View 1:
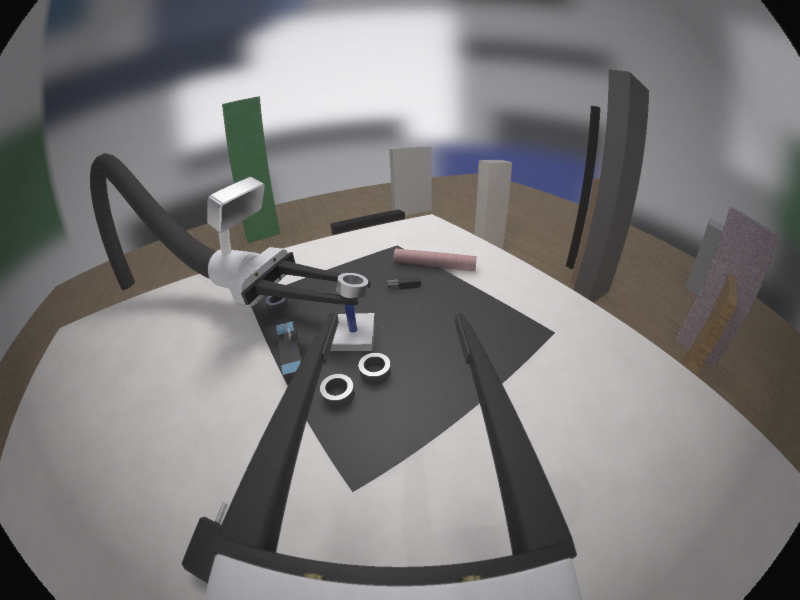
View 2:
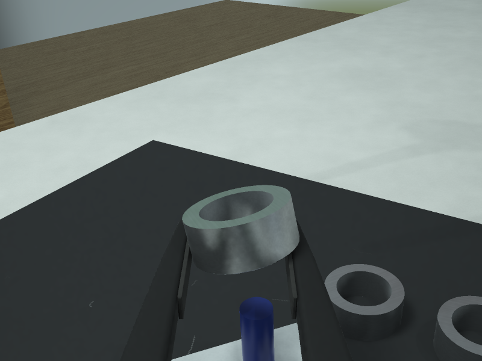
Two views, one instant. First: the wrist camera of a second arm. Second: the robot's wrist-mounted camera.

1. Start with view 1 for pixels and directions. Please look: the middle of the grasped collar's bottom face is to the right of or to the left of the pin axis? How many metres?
right, 0.004 m
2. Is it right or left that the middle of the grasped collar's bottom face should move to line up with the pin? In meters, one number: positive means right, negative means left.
-0.004
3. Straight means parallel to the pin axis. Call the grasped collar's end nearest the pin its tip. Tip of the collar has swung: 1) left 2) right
1
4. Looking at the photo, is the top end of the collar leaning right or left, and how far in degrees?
Right, 15°
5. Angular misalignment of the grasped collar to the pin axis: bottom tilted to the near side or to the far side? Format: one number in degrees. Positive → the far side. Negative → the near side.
-3
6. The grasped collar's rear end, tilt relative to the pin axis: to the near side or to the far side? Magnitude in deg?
far side, 3°
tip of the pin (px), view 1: [349, 306]
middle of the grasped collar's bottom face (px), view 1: [351, 291]
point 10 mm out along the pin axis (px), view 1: [348, 298]
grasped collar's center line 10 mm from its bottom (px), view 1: [352, 282]
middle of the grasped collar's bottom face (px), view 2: [246, 247]
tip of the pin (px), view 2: [256, 308]
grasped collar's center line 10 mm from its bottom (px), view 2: [238, 214]
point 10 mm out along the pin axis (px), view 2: [255, 280]
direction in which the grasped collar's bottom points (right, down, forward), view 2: [0.22, 0.94, 0.27]
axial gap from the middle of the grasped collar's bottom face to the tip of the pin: 0.018 m
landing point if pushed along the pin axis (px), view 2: [249, 299]
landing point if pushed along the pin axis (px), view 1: [353, 306]
